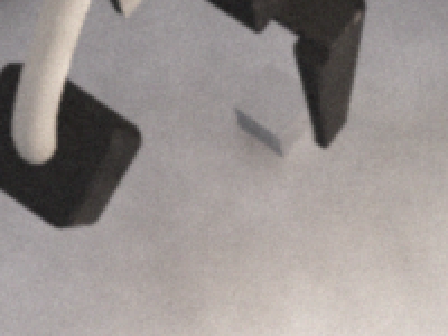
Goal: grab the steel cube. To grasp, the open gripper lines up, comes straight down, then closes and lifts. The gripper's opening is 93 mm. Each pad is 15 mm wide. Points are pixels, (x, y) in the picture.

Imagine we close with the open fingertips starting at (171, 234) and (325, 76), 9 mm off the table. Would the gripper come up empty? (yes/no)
no
